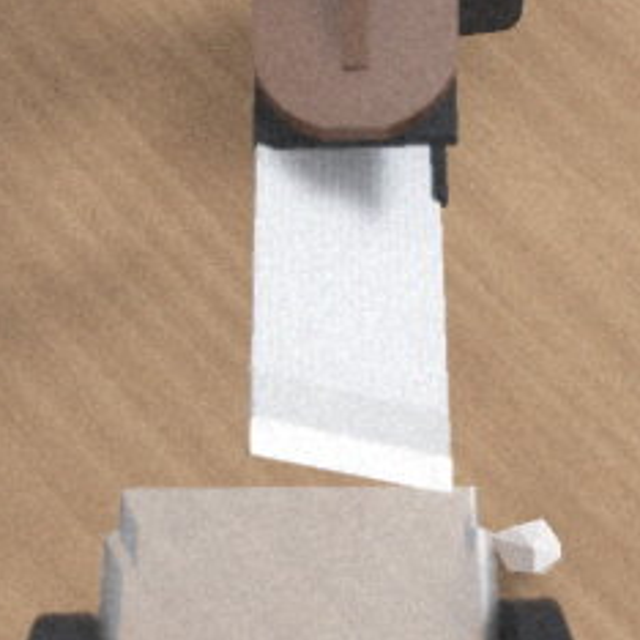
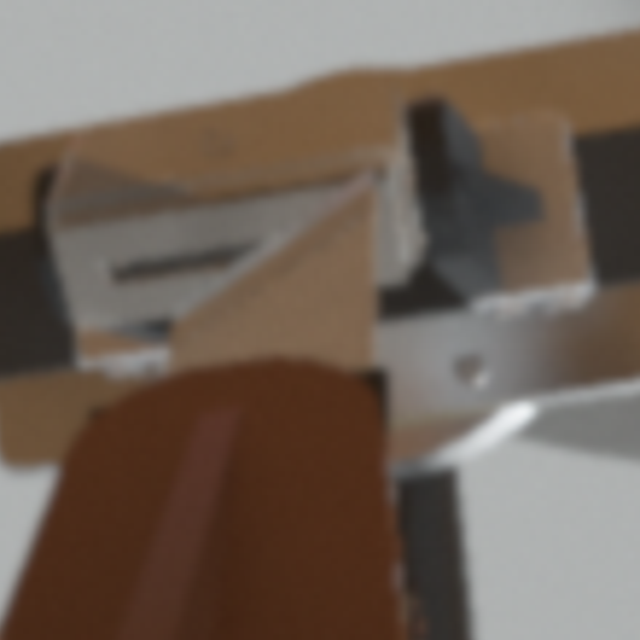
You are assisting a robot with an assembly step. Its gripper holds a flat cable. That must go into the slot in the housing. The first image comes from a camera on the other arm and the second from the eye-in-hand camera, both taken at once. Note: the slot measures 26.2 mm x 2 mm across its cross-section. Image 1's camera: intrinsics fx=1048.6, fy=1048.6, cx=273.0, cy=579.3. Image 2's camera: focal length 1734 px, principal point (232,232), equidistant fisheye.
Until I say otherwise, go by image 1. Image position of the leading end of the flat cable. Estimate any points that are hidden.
(353,474)
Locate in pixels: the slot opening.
(298,508)
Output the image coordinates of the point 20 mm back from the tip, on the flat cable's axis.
(352,315)
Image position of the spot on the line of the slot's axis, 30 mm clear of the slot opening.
(301,264)
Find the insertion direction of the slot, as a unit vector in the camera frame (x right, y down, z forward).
[-0.02, 0.96, -0.30]
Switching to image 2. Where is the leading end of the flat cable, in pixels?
(275,240)
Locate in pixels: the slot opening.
(228,257)
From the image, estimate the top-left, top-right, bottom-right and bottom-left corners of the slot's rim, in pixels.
(106,267), (350,229), (353,246), (110,284)
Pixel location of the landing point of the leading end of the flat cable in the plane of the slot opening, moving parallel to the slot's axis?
(277,218)
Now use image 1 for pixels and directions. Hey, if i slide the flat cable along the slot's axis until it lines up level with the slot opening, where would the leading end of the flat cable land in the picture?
(354,520)
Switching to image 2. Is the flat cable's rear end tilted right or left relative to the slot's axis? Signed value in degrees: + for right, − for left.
0
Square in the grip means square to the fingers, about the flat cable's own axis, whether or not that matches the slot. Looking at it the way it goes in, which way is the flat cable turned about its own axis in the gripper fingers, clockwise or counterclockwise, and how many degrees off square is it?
28° counterclockwise
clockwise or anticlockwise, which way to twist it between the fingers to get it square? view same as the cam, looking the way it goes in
clockwise
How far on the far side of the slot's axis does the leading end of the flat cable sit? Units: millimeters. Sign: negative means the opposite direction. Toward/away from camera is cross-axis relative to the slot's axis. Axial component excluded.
-5
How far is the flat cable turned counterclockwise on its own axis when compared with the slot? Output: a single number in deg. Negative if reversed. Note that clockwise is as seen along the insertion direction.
28
